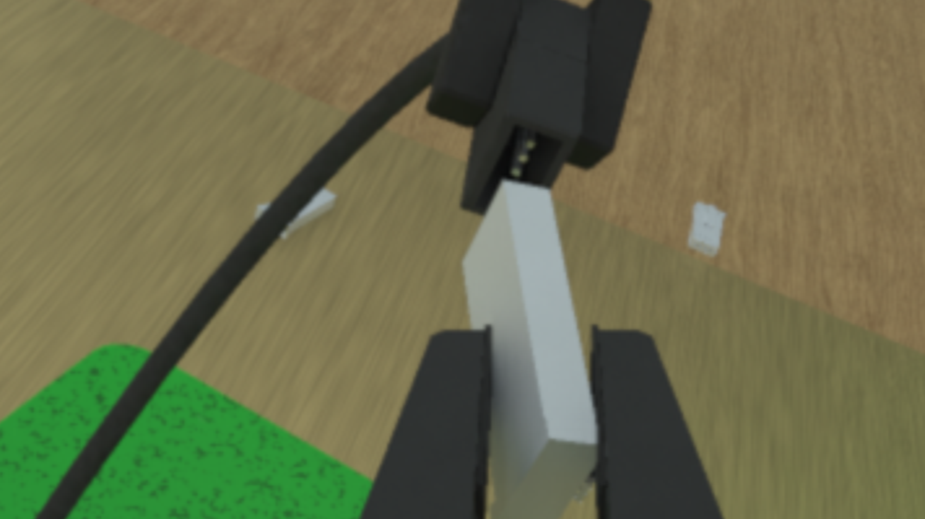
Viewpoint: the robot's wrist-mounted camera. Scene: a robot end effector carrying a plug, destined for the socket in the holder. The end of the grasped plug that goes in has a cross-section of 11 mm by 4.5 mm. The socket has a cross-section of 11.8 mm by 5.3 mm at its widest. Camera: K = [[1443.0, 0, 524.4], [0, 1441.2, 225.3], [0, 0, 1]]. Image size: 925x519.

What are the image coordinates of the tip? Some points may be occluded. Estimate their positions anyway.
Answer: (504, 224)
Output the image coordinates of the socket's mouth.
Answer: (518, 174)
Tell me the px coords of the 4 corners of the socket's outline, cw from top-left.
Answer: (515, 123), (563, 141), (521, 222), (474, 206)
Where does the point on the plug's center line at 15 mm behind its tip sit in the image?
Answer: (525, 347)
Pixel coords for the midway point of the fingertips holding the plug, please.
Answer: (541, 352)
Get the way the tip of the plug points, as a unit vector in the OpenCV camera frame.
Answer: [-0.13, -0.71, 0.69]
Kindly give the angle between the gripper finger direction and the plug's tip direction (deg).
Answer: 16
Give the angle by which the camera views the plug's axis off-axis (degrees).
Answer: 46
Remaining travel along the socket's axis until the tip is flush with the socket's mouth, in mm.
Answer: 13.5 mm
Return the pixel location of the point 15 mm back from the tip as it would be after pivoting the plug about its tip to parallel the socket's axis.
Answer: (489, 337)
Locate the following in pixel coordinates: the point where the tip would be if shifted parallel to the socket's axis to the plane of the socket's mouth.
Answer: (516, 137)
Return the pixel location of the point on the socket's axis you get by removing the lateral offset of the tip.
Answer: (507, 262)
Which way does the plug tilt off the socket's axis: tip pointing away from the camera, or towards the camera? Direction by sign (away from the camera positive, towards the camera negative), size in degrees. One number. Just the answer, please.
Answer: -4
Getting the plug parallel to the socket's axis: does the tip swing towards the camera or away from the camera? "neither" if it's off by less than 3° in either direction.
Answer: away
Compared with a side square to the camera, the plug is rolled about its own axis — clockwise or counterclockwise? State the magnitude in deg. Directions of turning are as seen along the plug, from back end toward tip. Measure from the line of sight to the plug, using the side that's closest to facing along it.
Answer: 28° clockwise
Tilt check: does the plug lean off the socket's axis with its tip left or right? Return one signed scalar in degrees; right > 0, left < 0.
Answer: -12
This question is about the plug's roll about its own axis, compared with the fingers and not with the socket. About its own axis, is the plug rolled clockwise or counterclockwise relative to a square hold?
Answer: clockwise
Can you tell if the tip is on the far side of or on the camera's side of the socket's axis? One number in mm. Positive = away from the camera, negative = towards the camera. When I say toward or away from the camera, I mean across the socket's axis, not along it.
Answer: -4.8
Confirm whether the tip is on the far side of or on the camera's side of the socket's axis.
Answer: camera's side
